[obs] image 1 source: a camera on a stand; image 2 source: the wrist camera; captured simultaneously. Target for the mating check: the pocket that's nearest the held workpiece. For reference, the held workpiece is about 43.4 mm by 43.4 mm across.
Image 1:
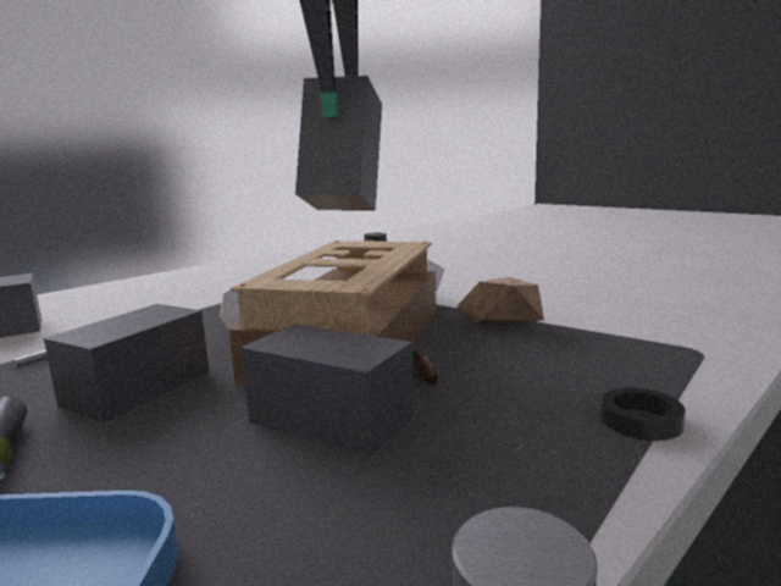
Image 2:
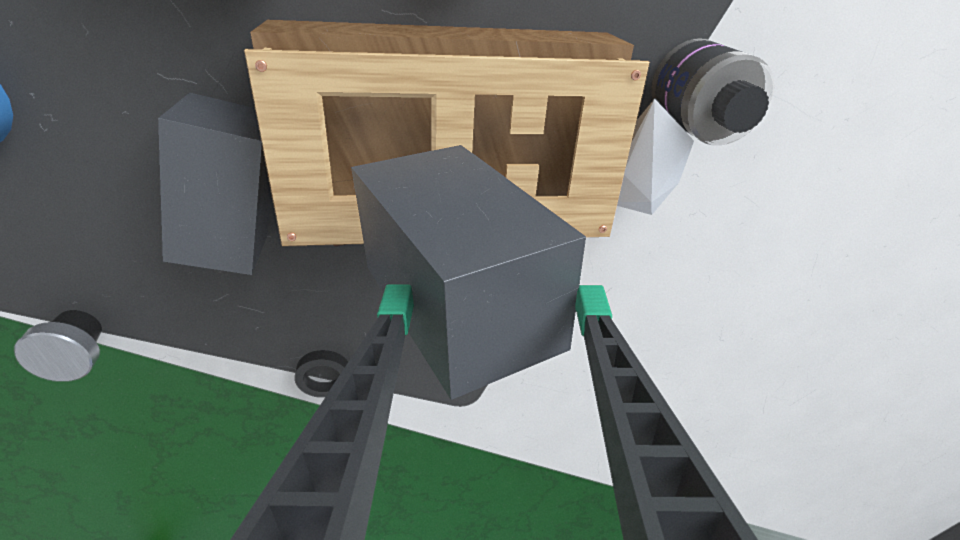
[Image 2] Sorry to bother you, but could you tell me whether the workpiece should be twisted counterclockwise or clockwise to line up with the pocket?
Clockwise
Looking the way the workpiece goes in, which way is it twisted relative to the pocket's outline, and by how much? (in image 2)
Counterclockwise, 4°
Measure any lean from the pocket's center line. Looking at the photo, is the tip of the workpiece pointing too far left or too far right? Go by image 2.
It's pointing too far left.
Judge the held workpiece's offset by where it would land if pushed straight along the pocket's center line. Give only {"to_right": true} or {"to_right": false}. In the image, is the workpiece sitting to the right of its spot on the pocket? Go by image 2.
{"to_right": true}
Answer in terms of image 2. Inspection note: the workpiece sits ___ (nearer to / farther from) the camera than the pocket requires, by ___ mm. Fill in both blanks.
Farther from, 7 mm
